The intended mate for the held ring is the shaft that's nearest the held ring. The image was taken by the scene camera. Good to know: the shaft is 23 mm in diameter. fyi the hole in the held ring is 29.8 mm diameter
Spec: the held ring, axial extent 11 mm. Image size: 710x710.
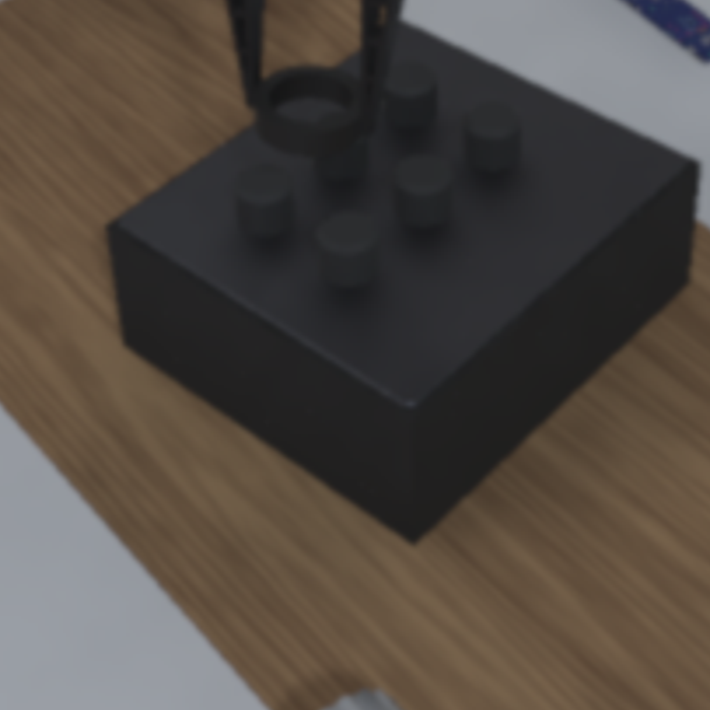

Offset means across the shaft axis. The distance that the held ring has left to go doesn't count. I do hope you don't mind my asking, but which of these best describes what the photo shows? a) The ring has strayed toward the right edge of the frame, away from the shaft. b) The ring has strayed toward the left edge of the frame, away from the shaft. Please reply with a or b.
b
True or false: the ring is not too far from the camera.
False
